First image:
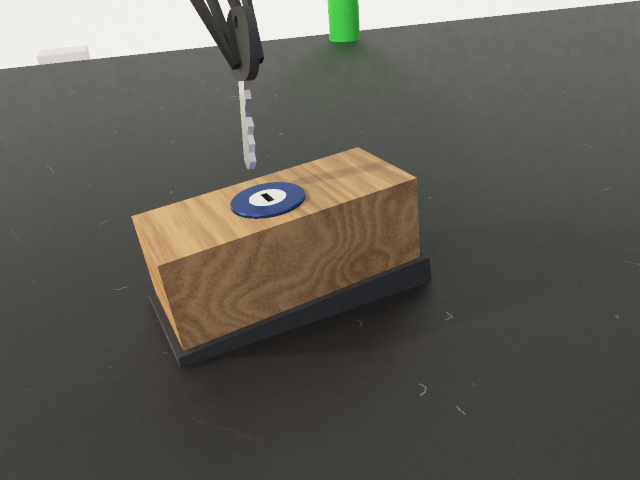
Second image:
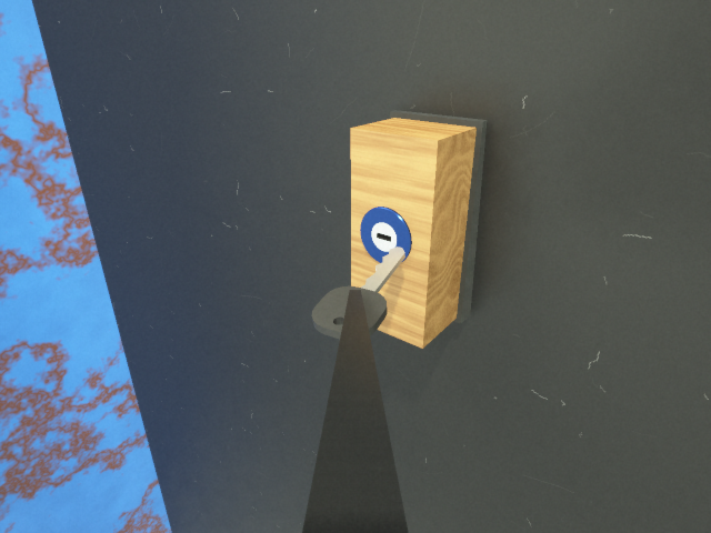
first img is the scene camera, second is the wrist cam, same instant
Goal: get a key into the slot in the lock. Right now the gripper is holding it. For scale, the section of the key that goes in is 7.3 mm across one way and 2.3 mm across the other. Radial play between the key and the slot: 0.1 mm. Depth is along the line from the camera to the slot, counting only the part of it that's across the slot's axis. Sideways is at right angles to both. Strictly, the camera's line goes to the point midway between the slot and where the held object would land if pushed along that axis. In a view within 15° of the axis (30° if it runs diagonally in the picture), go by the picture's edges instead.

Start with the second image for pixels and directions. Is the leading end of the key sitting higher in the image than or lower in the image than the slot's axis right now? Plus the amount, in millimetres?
lower, 7.8 mm

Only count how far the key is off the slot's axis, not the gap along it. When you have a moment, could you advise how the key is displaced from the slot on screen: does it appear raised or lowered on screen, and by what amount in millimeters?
Lowered, 7.8 mm

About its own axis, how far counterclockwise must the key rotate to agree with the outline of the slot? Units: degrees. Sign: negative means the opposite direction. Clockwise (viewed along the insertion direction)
0

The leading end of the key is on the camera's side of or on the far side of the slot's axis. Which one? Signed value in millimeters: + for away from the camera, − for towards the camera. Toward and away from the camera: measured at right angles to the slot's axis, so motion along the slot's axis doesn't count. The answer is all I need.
-10.0

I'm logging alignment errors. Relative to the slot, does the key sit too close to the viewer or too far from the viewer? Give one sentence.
It sits too close to the viewer.

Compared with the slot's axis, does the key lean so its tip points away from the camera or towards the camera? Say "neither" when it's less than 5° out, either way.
neither
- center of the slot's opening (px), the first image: (267, 197)
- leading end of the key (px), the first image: (250, 168)
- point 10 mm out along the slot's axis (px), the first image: (262, 171)
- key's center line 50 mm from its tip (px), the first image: (240, 21)
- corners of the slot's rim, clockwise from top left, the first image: (260, 194), (266, 192), (275, 200), (268, 202)
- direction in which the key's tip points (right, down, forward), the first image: [0.03, 0.95, 0.29]
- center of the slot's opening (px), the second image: (384, 237)
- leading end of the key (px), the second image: (399, 249)
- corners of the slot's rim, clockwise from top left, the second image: (376, 232), (391, 236), (391, 241), (376, 237)
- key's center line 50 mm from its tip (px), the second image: (339, 325)
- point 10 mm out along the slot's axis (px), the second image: (370, 244)
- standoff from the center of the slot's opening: 6.9 mm
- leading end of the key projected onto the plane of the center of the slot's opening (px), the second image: (408, 244)
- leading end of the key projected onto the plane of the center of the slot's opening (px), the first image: (254, 186)
